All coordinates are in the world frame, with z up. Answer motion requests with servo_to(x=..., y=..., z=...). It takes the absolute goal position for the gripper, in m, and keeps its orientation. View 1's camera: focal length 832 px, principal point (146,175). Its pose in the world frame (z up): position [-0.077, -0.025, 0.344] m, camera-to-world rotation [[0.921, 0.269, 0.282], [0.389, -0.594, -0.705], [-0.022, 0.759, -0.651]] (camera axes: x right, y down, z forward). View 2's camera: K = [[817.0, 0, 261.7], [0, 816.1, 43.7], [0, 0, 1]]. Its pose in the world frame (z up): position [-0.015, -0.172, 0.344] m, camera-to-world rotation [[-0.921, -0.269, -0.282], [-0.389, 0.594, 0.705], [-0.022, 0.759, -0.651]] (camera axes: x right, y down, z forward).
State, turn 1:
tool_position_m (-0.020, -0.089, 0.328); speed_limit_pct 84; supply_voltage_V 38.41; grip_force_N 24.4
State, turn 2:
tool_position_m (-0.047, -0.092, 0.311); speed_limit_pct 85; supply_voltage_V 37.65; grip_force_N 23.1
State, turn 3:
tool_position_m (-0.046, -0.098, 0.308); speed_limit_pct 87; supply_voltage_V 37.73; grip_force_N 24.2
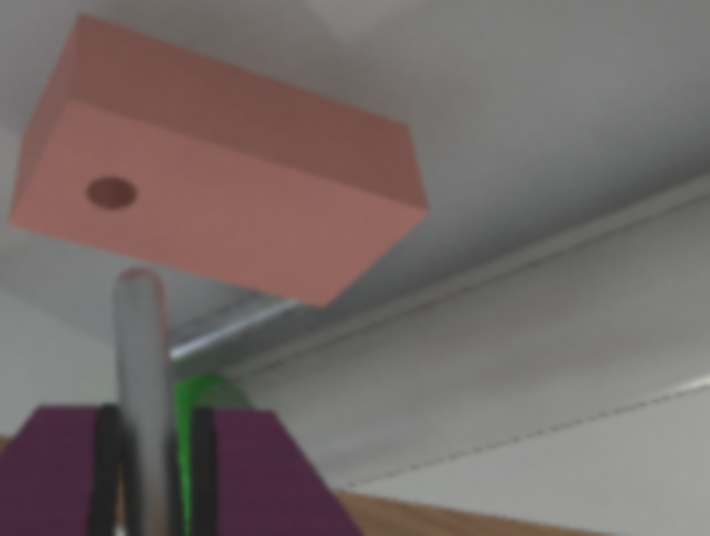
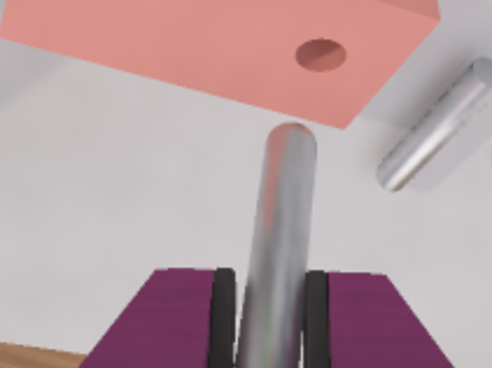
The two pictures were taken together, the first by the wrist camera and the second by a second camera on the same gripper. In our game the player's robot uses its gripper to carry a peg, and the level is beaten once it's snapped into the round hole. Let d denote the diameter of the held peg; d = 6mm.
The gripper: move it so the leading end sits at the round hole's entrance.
servo_to(x=-0.049, y=-0.099, z=0.297)
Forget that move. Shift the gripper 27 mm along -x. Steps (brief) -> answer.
Now at (-0.046, -0.098, 0.308)
Move by (-0.027, 0.000, 0.000)
x: -0.046 - 0.027 = -0.073
y: -0.098 + 0.000 = -0.098
z: 0.308 + 0.000 = 0.308
So: servo_to(x=-0.073, y=-0.098, z=0.308)
